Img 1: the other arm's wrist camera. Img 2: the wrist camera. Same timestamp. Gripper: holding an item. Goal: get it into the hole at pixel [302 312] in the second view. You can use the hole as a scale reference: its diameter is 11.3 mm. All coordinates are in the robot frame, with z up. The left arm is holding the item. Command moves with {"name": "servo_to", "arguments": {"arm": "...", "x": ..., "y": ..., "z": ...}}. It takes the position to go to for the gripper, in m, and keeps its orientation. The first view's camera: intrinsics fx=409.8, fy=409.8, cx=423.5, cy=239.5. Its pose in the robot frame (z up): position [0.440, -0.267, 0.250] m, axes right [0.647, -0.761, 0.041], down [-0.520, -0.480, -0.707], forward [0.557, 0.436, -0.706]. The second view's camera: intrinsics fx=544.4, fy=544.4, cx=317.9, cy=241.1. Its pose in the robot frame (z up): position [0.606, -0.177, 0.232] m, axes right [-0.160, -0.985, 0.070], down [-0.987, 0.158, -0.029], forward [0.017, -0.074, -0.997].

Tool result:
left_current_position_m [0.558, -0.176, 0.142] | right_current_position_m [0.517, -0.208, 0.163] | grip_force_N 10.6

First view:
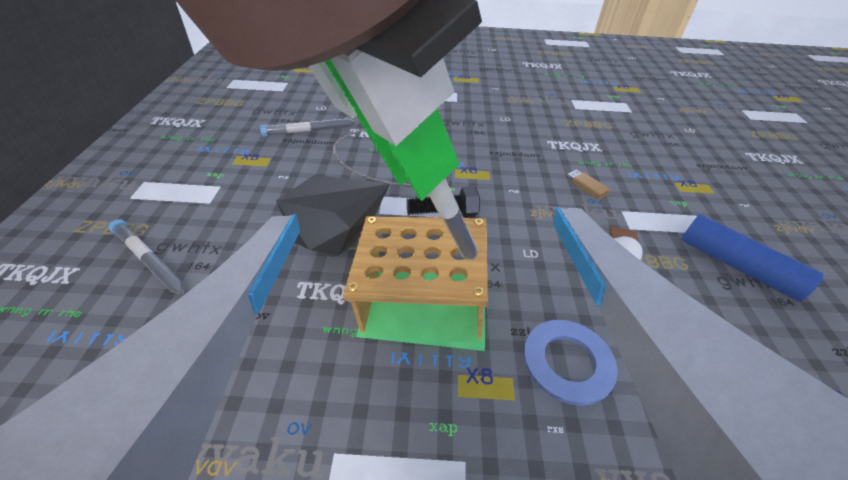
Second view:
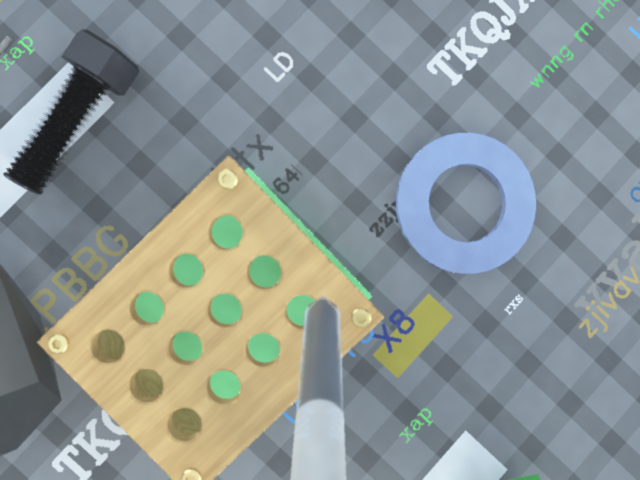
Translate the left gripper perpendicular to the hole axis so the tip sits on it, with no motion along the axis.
{"name": "servo_to", "arguments": {"arm": "left", "x": 0.553, "y": -0.169, "z": 0.141}}
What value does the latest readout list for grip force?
10.6 N
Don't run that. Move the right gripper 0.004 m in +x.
{"name": "servo_to", "arguments": {"arm": "right", "x": 0.521, "y": -0.208, "z": 0.163}}
